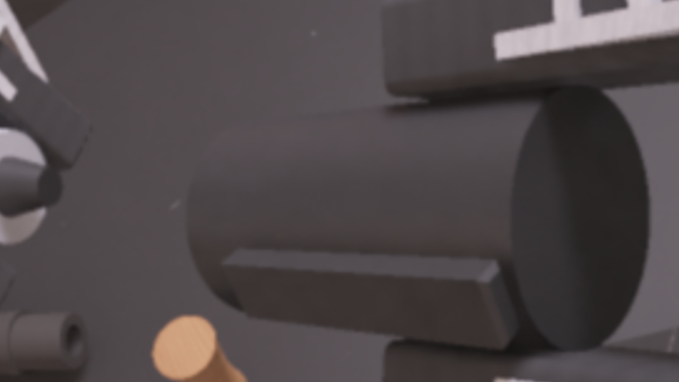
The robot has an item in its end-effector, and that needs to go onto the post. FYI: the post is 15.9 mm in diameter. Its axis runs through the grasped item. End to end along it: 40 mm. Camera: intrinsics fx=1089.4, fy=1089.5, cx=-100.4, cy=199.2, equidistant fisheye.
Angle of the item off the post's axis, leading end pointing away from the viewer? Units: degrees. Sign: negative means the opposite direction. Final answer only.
20
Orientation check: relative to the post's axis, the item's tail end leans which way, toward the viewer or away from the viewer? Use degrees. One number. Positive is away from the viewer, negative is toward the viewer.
-20
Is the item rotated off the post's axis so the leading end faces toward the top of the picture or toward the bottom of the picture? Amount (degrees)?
1° down
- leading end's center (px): (262,217)
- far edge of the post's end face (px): (63,186)
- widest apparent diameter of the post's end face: 39 px
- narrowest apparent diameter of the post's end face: 26 px
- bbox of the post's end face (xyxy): [36, 167, 63, 206]
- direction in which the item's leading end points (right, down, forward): [-0.35, 0.01, 0.94]
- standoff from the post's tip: 30 mm
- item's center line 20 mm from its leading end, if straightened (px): (439,219)
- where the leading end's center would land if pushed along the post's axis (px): (49,213)
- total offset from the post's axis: 3 mm
